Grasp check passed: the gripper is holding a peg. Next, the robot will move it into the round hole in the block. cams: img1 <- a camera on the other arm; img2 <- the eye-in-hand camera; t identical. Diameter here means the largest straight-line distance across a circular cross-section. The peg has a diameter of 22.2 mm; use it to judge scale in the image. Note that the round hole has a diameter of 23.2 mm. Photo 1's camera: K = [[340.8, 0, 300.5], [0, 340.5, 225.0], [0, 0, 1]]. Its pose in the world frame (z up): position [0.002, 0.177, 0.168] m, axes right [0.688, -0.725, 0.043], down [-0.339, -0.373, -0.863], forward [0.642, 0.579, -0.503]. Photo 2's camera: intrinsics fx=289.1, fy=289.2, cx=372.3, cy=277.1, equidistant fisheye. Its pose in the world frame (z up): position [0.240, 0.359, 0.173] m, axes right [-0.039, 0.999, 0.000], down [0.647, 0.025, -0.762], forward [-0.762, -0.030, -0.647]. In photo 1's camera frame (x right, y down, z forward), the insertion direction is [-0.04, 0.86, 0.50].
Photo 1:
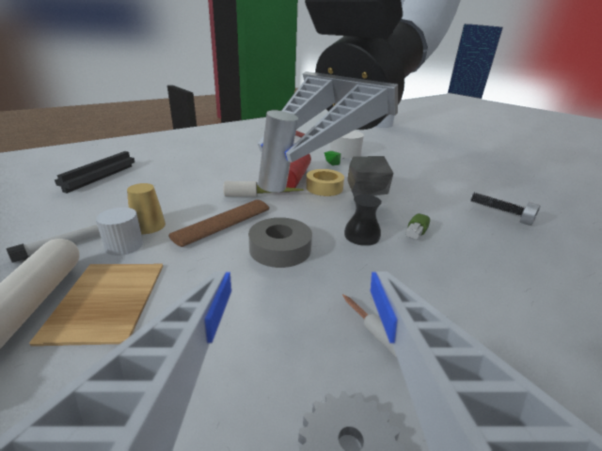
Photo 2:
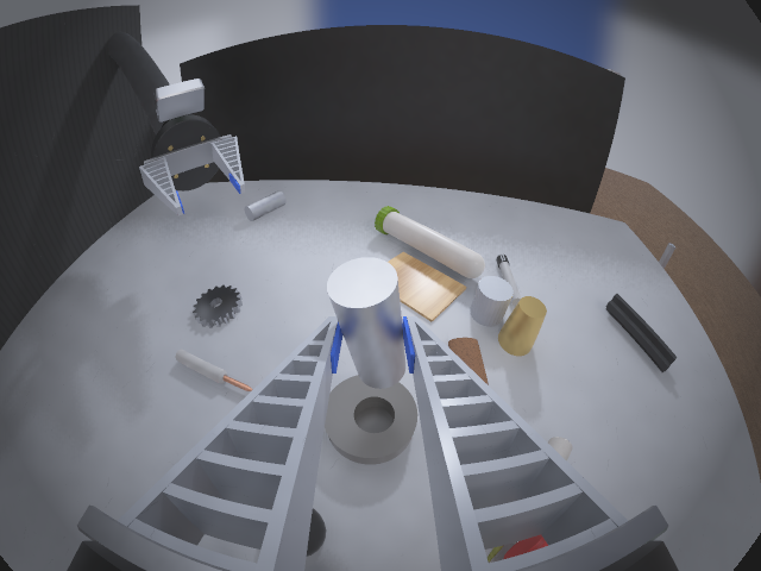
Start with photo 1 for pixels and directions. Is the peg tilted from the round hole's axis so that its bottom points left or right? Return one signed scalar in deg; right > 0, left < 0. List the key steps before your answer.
Bottom at (271, 185)
50 mm back along its center line: (281, 122)
If it were straight, that would be at (271, 120)
The difference has a component of 9.6 px right
At about 1.41 px/mm, that's 9.6 / 1.41 = 6.8 mm
Its tail end leans asin(6.8 / 50) = 8° that way, so its bottom points left
=> -8
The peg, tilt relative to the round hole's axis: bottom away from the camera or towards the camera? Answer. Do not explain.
Away
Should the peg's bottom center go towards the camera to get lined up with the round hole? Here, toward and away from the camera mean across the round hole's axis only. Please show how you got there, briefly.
Photo 1: bottom at (271, 185), round hole at (279, 231)
Photo 2: bottom at (381, 366), round hole at (374, 414)
Let g be the gap along the axis, d the offset away from photo 1's camera, and s the offset to the right in photo 1
s ≈ -6.2 mm
In photo 1 it looks 36.1 mm out along the axis: 0.85 g + 0.52 d + 0.01 s = 36.1
In photo 2 it looks 21.9 mm out along the axis: 0.38 g - 0.65 d - 0.66 s = 21.9
Solving: g = 43.7 mm, d = -1.9 mm
=> No
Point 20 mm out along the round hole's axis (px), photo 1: (279, 210)
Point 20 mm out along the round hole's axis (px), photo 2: (374, 399)
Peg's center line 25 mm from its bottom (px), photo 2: (374, 335)
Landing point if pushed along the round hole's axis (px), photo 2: (379, 405)
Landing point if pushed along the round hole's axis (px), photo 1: (271, 232)
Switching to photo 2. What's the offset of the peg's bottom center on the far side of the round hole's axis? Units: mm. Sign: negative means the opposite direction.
5.8
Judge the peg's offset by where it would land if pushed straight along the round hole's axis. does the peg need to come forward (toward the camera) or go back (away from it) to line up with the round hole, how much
forward, 5.8 mm
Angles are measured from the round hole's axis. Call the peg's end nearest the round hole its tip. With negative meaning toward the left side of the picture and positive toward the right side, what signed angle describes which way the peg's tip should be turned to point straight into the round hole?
-8°
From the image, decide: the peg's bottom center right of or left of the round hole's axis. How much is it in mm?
2.9 mm right
